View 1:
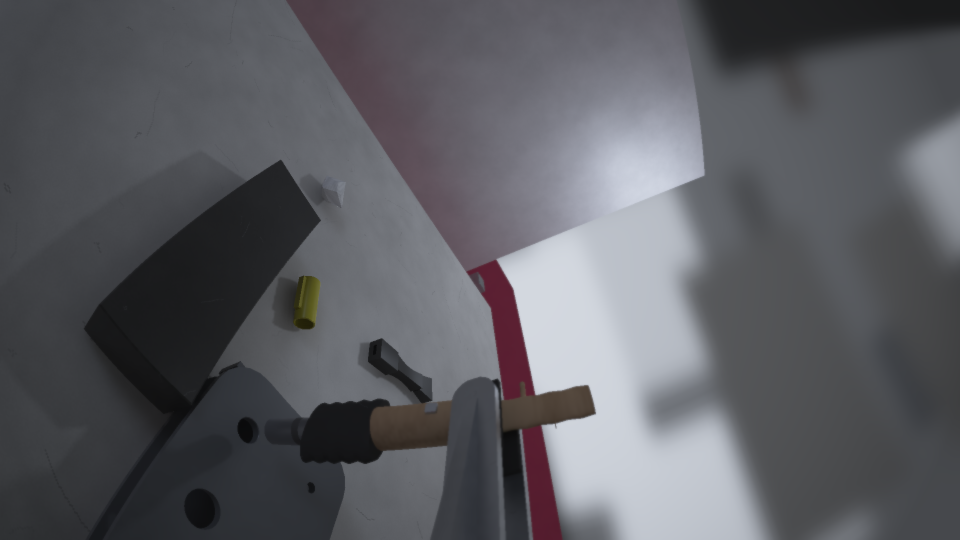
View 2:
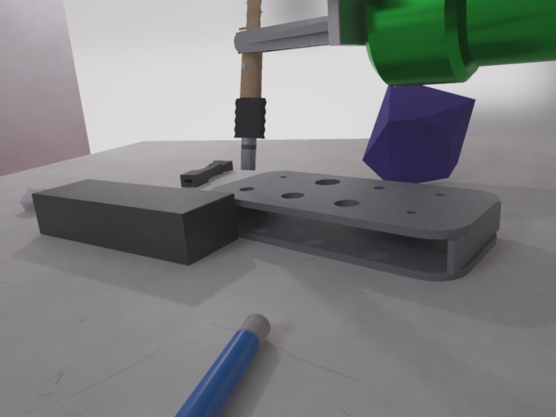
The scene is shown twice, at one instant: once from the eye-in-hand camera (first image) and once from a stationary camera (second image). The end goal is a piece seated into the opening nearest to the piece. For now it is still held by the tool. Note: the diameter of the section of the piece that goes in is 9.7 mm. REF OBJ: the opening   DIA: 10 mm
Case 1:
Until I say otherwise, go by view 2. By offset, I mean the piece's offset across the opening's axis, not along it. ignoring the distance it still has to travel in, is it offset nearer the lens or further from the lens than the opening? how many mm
further from the lens, 3 mm
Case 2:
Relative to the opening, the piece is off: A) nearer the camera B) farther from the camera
B
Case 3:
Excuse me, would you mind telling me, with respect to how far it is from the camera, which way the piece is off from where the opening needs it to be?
Too far from the camera
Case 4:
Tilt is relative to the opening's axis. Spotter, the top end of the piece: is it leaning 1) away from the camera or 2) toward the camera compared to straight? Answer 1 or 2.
1
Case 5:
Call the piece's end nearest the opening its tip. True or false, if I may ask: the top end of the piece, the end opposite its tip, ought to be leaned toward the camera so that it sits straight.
True
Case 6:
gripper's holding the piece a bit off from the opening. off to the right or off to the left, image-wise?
to the right
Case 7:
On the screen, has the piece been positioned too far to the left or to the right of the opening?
It has been positioned too far to the right.
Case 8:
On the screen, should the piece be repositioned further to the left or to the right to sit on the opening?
It should be repositioned further to the left.
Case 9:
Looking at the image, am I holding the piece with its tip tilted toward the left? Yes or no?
Yes
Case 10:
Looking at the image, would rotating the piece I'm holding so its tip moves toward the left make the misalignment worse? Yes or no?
Yes
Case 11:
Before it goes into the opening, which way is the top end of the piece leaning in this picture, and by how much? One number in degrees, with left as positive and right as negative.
-7°
